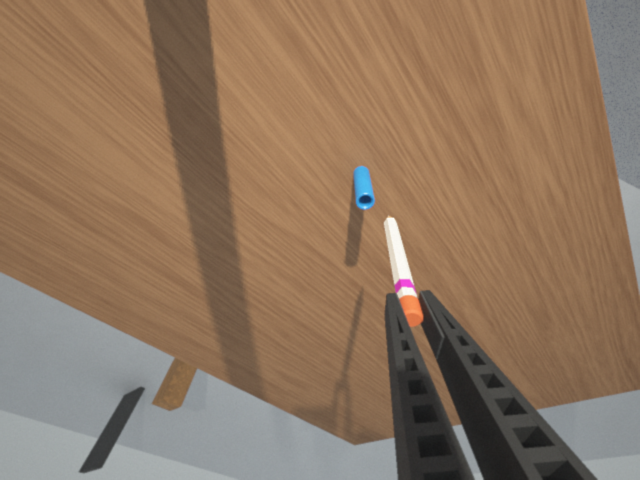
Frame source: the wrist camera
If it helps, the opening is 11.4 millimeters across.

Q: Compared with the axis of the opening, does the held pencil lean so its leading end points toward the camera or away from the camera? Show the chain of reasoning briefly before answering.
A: Leading end at [388, 216]
50 mm back along its center line: [394, 243]
If it were straight, that would be at [399, 255]
The difference has a component of 11.5 px toward the camera
At about 1.11 px/mm, that's 11.5 / 1.11 = 10.4 mm
Its tail end leans asin(10.4 / 50) = 12° that way, so its leading end points away from the camera
Final answer: Away

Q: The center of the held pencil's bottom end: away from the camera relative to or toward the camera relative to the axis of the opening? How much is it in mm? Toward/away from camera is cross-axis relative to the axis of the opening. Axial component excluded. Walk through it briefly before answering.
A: Leading end at [388, 216], opening at [365, 201]
Gap along the axis ≈ 18.8 mm
Pushed straight in, it lands at [385, 204]
Its miss has a component of 7.3 px away from the camera
Scale that way ≈ 0.97 px/mm
Offset = 7.3 / 0.97 = 7.5 mm
Final answer: Away, 7.5 mm

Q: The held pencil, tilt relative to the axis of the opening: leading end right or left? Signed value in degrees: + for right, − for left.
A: 1
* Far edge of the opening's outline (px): [366, 207]
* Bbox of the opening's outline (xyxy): [358, 196, 371, 207]
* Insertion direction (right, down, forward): [0.04, -0.61, 0.79]
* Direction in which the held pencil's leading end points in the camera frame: [0.13, -0.45, 0.89]
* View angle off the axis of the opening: 30°
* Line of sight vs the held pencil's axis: 22°
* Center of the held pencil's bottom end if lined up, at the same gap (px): [367, 213]
